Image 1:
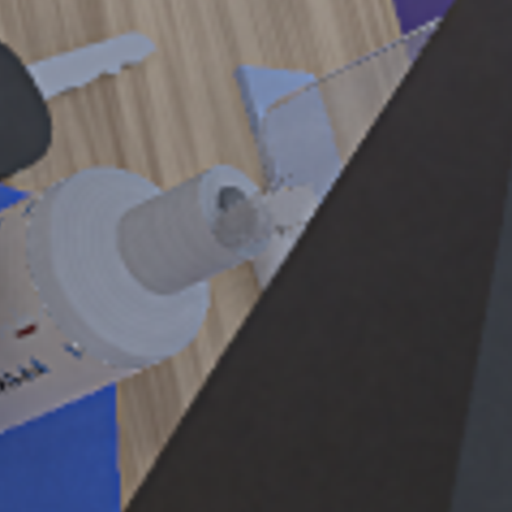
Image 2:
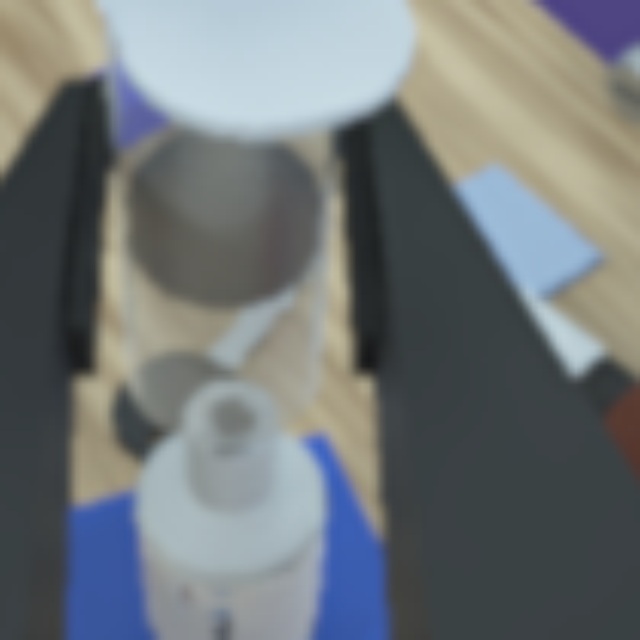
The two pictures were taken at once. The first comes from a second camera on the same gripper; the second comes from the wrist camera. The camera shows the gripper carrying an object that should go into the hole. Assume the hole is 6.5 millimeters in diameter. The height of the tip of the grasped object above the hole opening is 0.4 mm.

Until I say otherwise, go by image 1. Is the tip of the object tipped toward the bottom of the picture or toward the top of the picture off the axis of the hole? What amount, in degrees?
Up, 1°

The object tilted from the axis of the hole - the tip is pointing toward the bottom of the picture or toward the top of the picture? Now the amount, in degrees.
Up, 1°

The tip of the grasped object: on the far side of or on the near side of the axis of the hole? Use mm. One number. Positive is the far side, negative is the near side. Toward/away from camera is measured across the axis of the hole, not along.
-3.7

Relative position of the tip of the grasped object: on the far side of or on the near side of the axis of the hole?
Near side
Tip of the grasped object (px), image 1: (227, 230)
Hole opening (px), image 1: (236, 210)
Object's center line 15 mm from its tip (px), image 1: (325, 186)
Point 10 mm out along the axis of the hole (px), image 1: (300, 180)
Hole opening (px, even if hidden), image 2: (231, 417)
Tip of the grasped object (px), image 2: (223, 441)
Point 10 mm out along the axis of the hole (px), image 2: (231, 368)
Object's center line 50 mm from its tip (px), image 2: (224, 154)
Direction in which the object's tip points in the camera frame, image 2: [-0.07, 0.67, 0.74]
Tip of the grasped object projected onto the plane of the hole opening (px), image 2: (223, 443)
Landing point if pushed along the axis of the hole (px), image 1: (225, 232)

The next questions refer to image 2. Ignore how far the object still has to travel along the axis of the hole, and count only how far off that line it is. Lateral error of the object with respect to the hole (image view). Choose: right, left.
Left
